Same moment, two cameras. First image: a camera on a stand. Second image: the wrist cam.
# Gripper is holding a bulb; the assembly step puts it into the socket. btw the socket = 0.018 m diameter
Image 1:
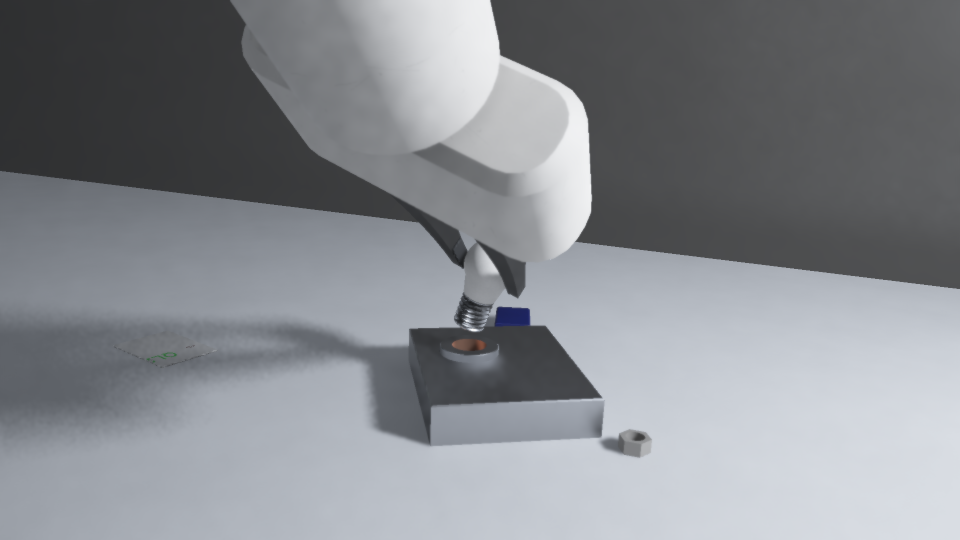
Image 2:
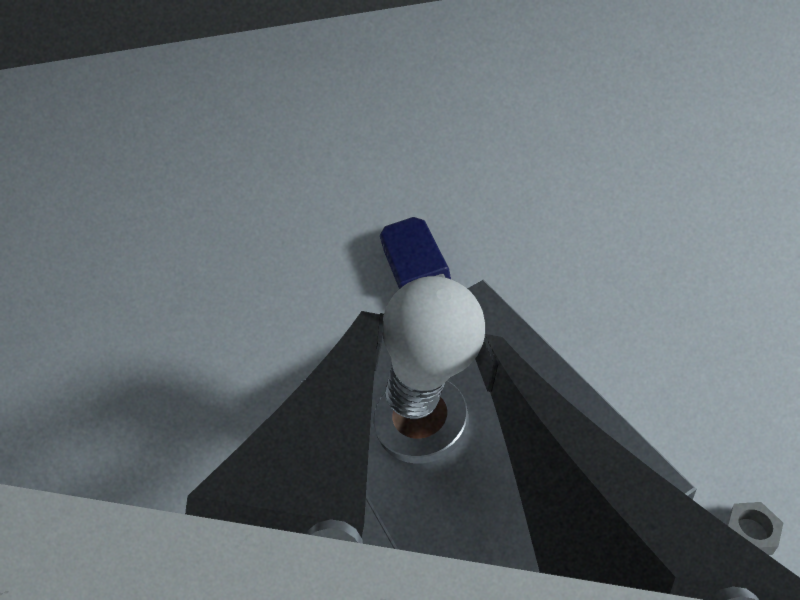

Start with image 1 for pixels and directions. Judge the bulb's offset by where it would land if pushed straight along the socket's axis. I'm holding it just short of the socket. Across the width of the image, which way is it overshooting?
To the left.
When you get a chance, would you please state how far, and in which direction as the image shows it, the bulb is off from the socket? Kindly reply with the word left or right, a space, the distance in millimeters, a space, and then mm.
left 1.0 mm
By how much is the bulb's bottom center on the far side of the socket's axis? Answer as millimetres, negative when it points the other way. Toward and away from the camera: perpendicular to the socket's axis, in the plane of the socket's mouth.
-0.4
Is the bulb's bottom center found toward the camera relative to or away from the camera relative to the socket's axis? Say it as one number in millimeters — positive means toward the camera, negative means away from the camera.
0.4
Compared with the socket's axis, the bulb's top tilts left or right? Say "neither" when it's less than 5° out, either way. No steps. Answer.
Right
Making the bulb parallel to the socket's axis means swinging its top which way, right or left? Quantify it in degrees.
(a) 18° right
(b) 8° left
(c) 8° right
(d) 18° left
d
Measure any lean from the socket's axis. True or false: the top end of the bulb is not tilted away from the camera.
True
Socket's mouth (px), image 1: [469, 344]
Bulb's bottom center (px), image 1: [468, 323]
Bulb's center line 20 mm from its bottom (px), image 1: [481, 290]
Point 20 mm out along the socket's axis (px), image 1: [470, 308]
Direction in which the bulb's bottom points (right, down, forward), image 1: [-0.34, 0.86, 0.38]
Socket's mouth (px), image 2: [419, 413]
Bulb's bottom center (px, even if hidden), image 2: [411, 395]
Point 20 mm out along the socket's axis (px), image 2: [409, 378]
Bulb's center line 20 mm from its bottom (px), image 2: [423, 359]
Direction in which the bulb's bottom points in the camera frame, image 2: [-0.16, 0.64, 0.75]
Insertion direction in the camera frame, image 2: [0.17, 0.66, 0.73]
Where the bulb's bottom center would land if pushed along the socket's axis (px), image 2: [417, 415]
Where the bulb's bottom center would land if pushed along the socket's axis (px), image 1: [467, 345]
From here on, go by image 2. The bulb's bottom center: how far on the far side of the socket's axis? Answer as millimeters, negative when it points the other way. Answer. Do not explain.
-0.5
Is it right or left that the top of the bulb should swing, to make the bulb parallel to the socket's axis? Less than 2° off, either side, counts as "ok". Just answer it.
Left
